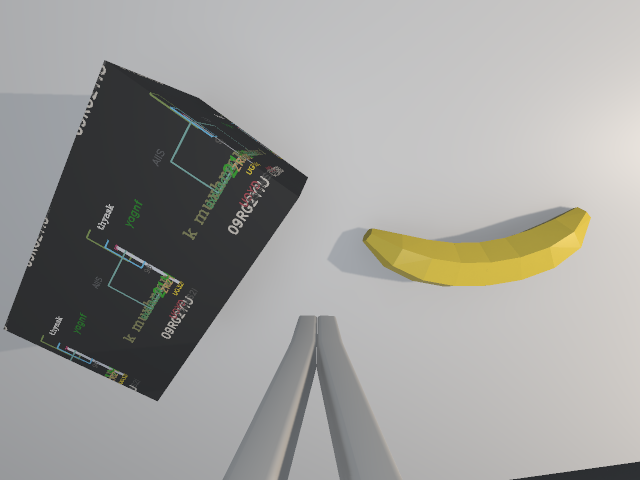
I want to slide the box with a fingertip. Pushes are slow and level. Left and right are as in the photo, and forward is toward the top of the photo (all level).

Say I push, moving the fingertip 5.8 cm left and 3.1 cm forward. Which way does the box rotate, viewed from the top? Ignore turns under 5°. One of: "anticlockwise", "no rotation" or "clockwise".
no rotation

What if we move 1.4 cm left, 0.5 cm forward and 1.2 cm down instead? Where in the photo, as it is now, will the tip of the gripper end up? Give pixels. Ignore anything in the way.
[290, 306]

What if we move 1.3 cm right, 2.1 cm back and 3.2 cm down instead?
[340, 323]

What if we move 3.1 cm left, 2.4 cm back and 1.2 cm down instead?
[261, 352]

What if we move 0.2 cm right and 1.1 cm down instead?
[320, 315]

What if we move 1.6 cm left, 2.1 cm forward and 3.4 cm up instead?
[265, 344]

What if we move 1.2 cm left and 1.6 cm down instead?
[295, 309]

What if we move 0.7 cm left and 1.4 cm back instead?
[302, 353]
